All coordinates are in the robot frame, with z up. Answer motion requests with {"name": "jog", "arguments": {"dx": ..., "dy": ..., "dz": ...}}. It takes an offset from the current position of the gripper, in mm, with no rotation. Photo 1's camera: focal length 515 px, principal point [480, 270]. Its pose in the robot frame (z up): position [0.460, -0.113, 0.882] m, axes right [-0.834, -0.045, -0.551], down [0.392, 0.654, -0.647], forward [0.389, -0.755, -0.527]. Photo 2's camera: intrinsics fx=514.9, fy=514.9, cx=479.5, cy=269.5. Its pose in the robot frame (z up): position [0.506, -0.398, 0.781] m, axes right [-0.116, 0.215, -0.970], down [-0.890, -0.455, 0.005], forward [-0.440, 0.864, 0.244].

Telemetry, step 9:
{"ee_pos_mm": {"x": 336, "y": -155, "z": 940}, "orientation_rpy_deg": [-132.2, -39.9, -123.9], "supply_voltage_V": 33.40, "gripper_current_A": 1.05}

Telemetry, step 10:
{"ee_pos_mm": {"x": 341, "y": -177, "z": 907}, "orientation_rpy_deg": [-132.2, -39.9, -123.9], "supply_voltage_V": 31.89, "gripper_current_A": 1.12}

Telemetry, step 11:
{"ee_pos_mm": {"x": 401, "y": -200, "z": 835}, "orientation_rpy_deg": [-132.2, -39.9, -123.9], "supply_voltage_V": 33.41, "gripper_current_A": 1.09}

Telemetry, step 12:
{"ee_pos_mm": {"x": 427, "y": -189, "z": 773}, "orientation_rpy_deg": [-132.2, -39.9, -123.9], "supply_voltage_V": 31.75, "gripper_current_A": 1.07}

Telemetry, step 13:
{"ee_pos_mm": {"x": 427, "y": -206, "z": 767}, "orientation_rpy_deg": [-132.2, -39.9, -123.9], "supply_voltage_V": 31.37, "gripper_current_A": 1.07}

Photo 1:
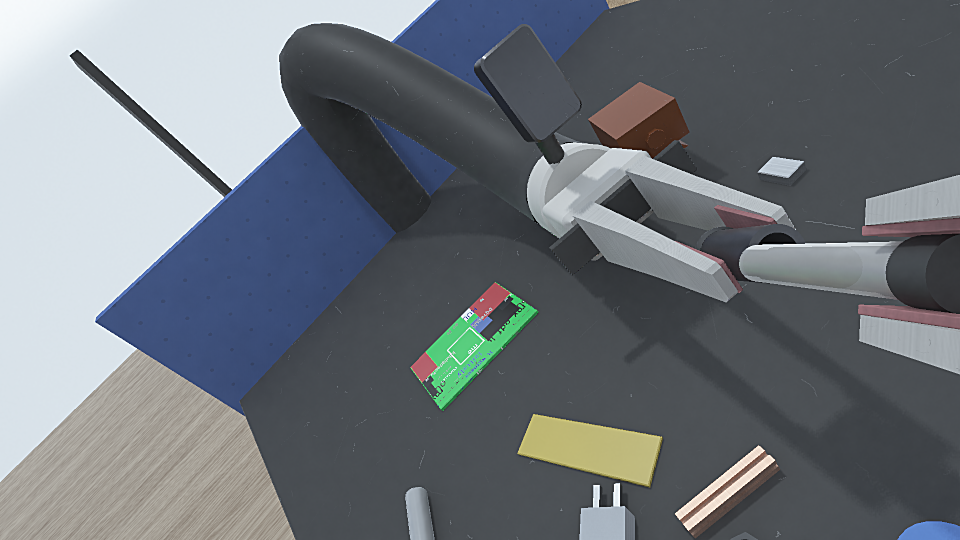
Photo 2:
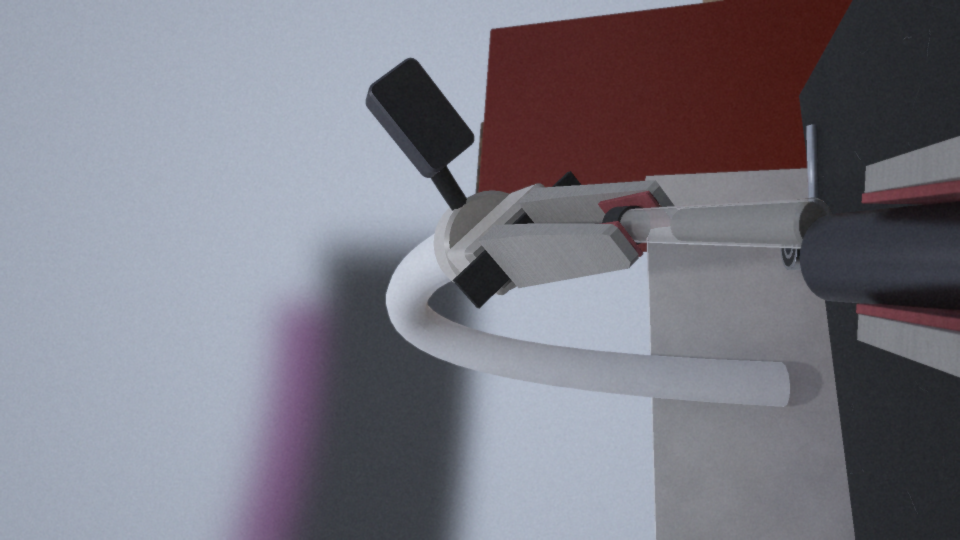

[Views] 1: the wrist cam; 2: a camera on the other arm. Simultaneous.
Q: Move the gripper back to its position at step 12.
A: {"name": "jog", "arguments": {"dx": 0, "dy": 17, "dz": 6}}

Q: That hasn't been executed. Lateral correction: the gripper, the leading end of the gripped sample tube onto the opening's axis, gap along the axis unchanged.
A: {"name": "jog", "arguments": {"dx": -9, "dy": -3, "dz": -3}}
